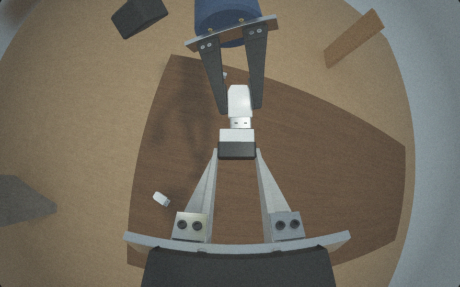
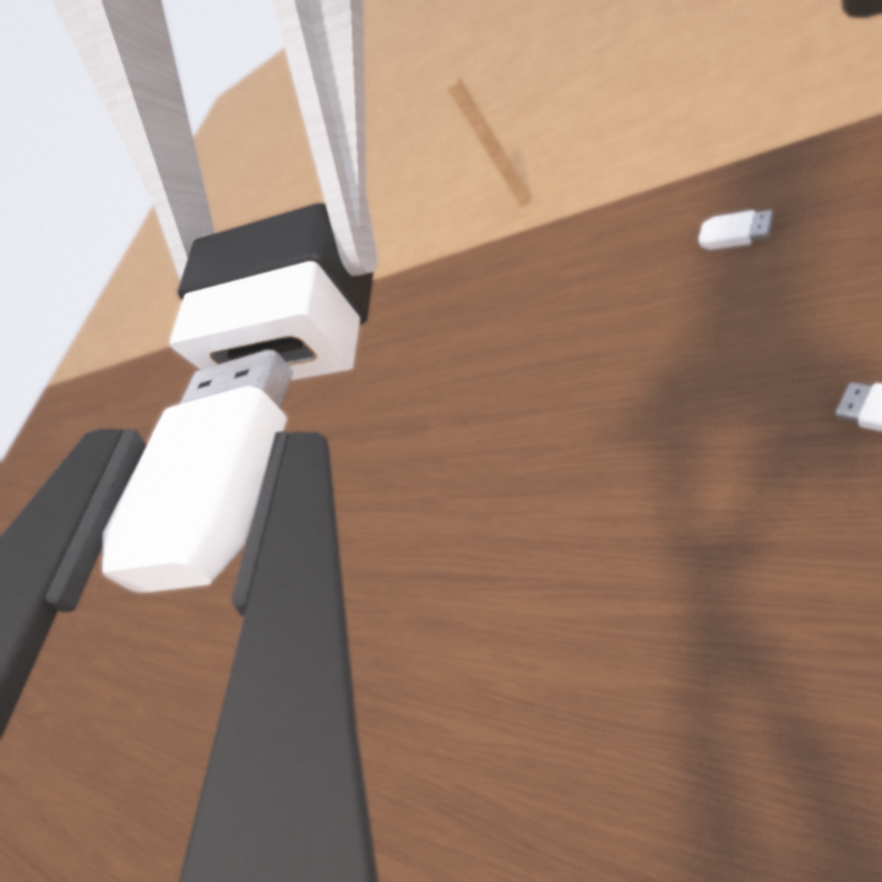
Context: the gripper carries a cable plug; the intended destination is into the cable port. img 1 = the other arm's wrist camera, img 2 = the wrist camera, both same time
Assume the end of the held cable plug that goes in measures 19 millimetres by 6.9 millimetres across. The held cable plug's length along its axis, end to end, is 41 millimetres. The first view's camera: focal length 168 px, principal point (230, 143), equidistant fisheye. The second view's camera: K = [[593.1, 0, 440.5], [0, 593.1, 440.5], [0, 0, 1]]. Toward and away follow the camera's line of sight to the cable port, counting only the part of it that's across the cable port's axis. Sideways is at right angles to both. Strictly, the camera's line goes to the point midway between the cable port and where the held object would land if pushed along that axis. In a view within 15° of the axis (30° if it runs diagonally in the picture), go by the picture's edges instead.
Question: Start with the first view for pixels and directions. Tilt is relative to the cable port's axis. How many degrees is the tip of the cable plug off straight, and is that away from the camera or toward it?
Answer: 12.0°, away from the camera
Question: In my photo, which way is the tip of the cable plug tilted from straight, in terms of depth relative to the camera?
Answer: Away from the camera
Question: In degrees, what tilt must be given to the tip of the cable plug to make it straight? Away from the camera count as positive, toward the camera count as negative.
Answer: -12.0°
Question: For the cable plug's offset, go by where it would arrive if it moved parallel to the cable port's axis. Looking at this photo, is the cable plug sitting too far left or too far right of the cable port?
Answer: It's sitting too far right.
